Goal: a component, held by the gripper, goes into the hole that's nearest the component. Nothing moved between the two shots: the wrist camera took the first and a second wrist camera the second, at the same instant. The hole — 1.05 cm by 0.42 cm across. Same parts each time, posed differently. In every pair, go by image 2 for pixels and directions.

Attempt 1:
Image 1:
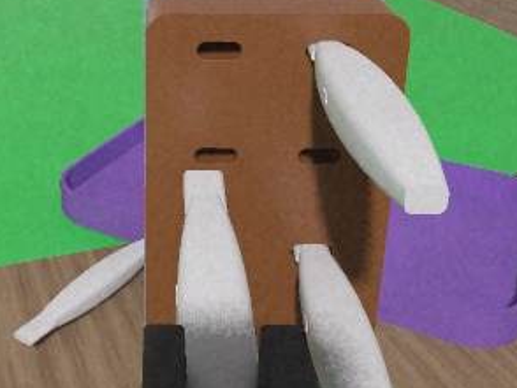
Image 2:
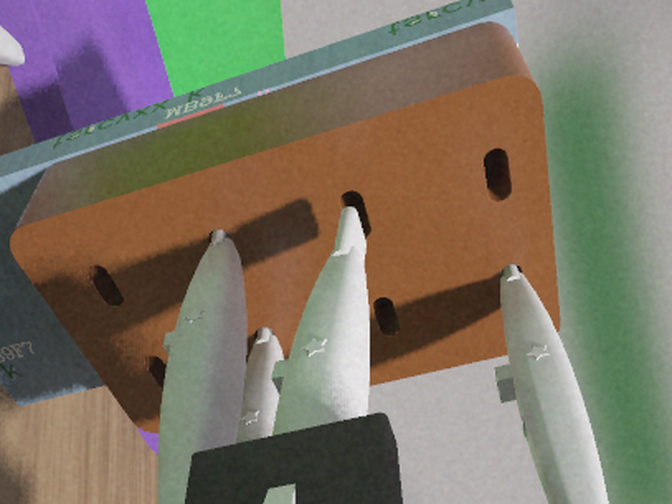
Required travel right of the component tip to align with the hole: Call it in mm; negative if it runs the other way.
0.4

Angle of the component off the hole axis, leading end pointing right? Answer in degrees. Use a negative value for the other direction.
7

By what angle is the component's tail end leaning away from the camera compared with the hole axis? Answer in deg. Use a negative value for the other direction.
1

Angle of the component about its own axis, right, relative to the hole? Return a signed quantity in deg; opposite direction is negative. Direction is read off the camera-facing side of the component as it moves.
0

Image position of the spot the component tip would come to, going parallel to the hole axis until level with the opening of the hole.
(352, 198)

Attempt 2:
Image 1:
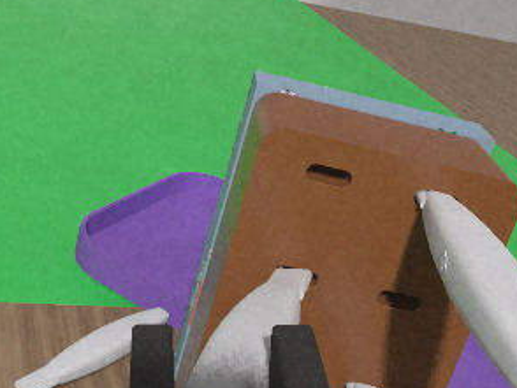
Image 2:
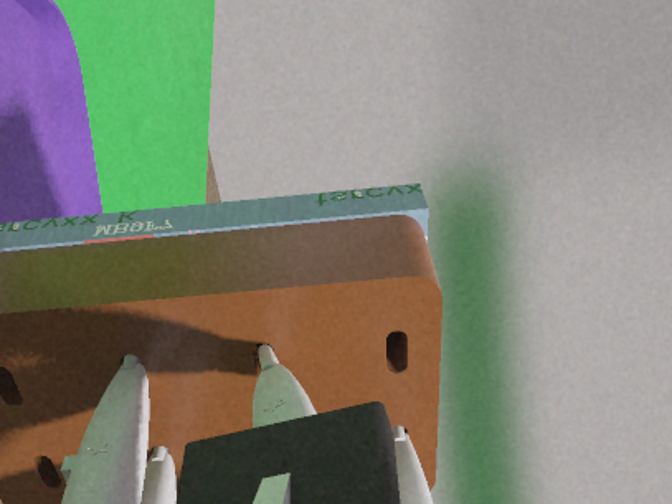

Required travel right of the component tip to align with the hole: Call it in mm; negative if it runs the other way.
-1.4

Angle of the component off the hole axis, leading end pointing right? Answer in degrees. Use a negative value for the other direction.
-5

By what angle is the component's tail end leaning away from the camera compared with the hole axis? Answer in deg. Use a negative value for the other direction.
-20

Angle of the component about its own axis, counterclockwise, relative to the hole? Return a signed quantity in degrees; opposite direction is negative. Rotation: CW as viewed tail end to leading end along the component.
19

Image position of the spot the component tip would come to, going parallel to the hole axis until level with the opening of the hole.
(271, 358)

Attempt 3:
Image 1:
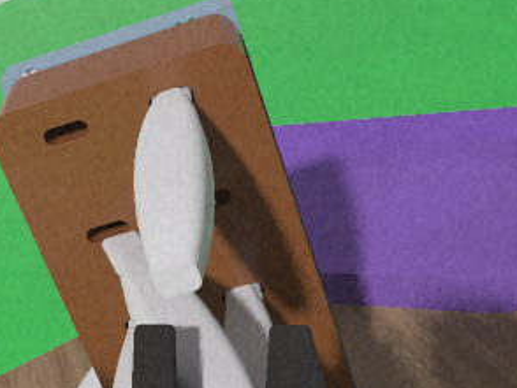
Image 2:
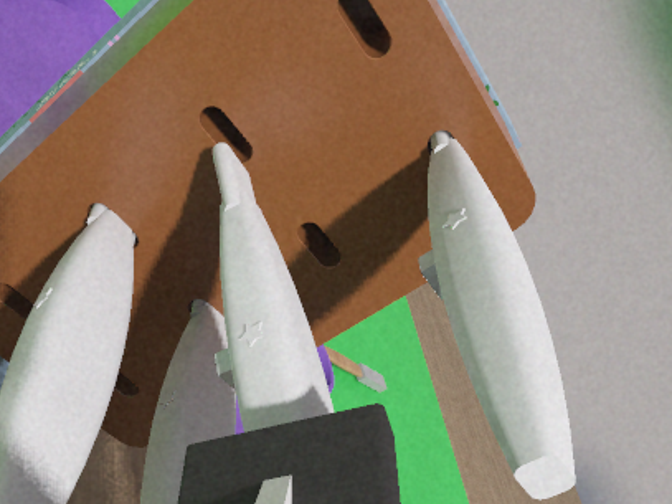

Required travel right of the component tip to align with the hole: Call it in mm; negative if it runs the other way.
-1.3

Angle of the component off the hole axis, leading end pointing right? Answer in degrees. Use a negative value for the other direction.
-15

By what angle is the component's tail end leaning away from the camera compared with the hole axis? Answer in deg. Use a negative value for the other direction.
12

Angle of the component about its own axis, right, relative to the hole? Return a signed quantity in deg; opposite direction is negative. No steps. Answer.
11

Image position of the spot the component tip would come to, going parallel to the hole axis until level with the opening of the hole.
(231, 155)
